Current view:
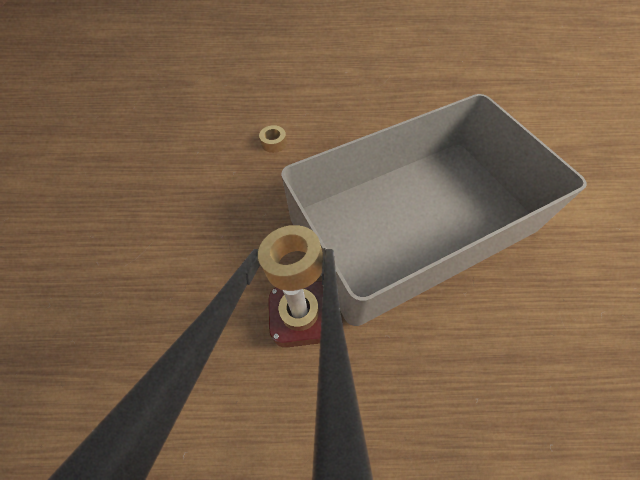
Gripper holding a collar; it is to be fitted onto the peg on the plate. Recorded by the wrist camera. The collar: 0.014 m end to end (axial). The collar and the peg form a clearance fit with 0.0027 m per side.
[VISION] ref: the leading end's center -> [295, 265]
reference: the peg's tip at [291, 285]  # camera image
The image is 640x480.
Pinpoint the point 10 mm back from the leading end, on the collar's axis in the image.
[290, 254]

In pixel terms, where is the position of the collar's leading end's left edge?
[266, 274]

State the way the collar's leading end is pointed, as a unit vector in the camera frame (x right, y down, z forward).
[0.12, 0.61, 0.78]

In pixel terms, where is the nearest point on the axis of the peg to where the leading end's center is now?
[282, 253]

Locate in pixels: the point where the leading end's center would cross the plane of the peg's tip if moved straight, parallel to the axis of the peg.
[302, 295]

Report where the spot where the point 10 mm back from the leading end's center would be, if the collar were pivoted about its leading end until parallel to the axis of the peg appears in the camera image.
[292, 256]

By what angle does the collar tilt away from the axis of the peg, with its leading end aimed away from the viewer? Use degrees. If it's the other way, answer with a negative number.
-11

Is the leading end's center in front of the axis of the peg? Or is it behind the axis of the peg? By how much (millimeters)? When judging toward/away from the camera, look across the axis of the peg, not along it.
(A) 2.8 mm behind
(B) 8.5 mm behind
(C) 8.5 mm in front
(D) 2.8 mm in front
C

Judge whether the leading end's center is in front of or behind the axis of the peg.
in front

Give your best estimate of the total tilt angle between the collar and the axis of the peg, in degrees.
11°

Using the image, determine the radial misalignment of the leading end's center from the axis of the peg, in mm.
9.8 mm
